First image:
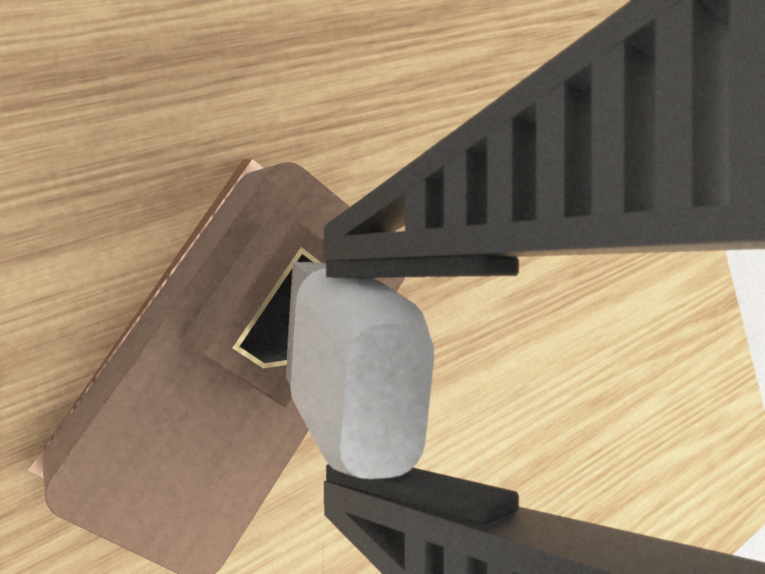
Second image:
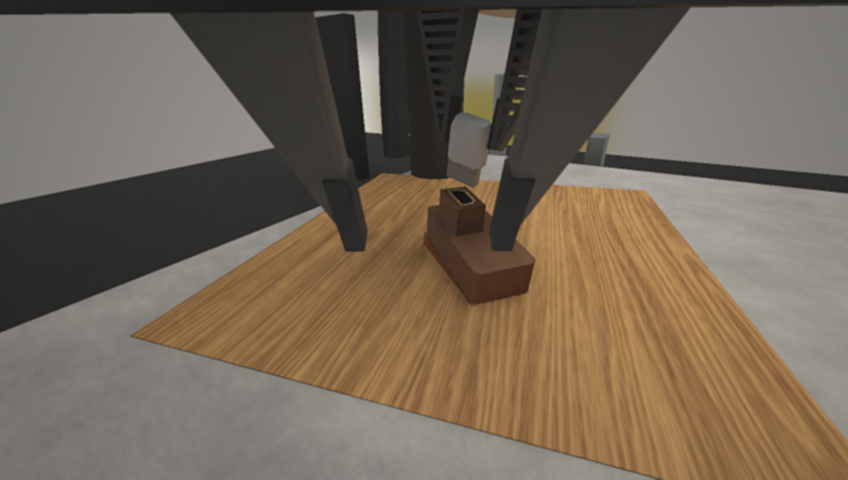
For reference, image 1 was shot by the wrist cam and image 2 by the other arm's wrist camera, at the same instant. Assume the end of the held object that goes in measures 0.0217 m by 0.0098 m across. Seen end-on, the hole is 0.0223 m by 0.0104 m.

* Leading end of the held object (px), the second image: x=463, y=179

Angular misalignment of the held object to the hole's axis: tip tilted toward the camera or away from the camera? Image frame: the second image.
Away

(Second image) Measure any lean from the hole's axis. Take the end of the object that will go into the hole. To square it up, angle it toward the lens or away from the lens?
Toward the lens
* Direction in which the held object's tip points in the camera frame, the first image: [-0.31, -0.21, 0.93]
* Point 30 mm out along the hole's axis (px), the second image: x=465, y=154
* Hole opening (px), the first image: x=291, y=313

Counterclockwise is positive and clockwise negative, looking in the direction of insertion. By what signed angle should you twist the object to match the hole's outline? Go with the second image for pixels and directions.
-34°
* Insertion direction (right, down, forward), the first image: [-0.45, -0.06, 0.89]

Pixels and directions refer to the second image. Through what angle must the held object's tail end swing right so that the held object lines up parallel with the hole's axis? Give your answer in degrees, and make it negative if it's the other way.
-3

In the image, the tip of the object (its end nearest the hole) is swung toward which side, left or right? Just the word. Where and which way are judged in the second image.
left
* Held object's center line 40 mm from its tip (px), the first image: x=382, y=396
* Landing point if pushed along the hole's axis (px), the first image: x=291, y=313
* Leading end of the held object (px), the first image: x=315, y=320
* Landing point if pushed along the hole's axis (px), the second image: x=462, y=196
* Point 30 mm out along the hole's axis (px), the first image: x=353, y=331
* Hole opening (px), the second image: x=462, y=196
